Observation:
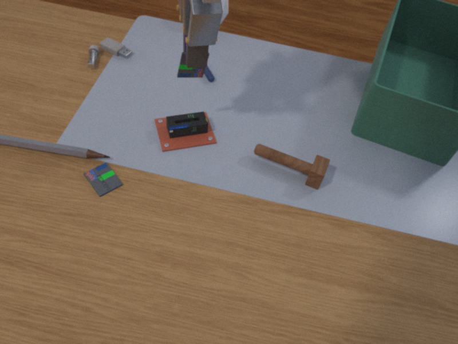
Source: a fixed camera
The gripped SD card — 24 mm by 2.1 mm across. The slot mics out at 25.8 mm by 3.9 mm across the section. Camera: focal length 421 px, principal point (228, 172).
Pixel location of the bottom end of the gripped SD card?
(189, 76)
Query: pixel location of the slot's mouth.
(187, 120)
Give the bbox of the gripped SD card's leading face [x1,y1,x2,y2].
[176, 75, 202, 77]
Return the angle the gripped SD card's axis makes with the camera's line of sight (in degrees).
40°
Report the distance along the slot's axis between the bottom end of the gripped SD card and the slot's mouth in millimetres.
56.8 mm
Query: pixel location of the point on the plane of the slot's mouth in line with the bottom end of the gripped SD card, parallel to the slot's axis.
(188, 119)
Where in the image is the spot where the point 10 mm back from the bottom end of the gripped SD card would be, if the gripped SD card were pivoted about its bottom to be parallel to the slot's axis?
(190, 68)
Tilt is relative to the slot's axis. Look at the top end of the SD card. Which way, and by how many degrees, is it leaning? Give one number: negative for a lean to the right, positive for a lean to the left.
-8°
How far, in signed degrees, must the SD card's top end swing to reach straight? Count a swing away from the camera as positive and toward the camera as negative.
+10°
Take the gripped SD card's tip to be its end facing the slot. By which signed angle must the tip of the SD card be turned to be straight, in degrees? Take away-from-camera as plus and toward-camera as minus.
-10°
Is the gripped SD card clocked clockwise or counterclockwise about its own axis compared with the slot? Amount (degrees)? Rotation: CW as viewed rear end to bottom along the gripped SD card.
clockwise, 3°
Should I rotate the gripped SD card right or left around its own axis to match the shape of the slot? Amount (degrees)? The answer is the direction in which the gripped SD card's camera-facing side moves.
right, 3°
